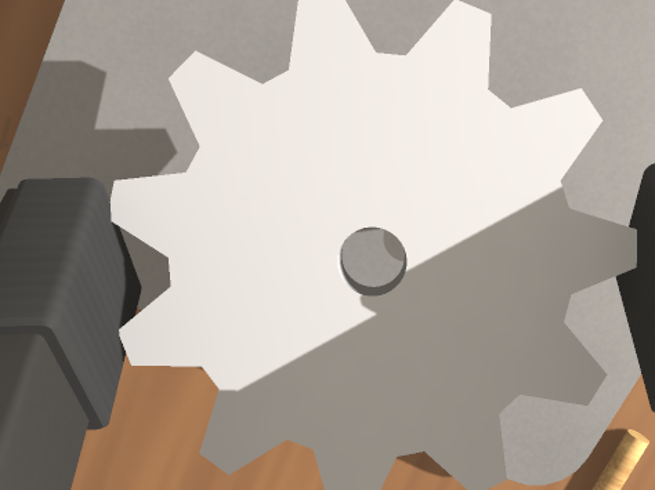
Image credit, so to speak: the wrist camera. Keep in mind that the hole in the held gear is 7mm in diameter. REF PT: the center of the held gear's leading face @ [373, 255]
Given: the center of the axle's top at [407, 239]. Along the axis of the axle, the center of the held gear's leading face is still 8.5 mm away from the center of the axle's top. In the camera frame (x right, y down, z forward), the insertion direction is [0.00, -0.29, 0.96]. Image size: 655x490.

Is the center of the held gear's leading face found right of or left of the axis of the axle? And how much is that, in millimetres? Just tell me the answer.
Left, 4.0 mm

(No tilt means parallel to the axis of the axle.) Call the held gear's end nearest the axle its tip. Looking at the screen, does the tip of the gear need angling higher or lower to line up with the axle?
Higher

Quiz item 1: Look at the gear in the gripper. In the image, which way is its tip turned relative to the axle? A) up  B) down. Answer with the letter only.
B
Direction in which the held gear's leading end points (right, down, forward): [-0.01, -0.13, 0.99]
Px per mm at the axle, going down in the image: 8.1
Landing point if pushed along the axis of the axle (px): [374, 239]
